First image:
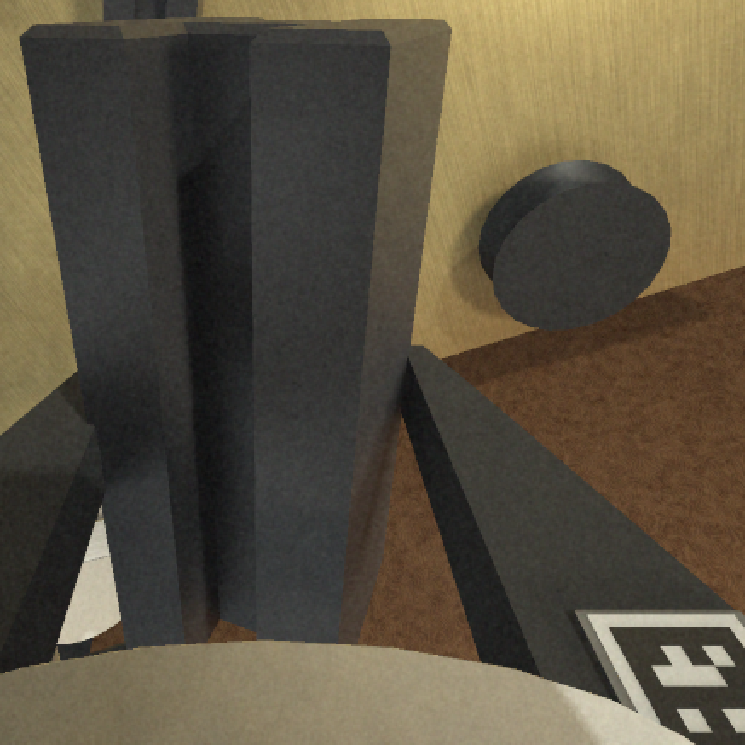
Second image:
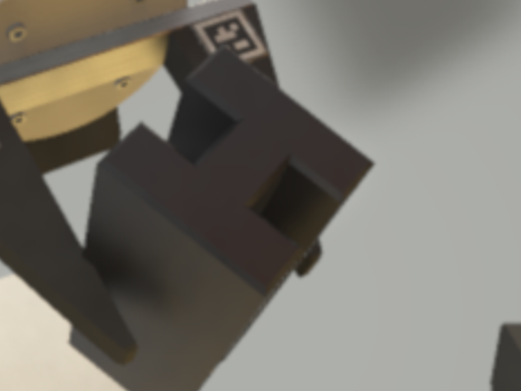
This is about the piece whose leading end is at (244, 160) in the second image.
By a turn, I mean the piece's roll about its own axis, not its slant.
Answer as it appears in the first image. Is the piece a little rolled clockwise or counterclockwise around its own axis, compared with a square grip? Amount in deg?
clockwise, 22°
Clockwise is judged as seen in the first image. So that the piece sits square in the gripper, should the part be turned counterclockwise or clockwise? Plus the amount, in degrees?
counterclockwise, 22°
